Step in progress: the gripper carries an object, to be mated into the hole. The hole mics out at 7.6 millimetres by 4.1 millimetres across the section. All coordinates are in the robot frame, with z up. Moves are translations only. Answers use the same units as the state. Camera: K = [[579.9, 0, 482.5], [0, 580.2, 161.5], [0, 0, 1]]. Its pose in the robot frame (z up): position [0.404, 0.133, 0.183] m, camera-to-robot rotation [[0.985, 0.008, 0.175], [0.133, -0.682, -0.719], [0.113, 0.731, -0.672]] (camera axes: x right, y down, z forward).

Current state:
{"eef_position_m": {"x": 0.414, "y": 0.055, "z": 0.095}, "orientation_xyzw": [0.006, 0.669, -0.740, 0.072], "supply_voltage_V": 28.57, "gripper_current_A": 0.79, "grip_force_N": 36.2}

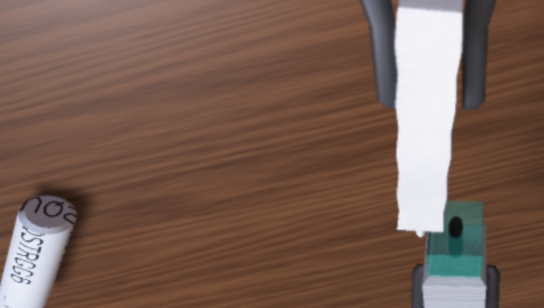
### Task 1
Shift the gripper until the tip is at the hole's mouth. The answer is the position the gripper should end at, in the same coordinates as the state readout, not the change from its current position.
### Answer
{"x": 0.424, "y": 0.051, "z": 0.093}

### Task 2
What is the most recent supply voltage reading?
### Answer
28.57 V
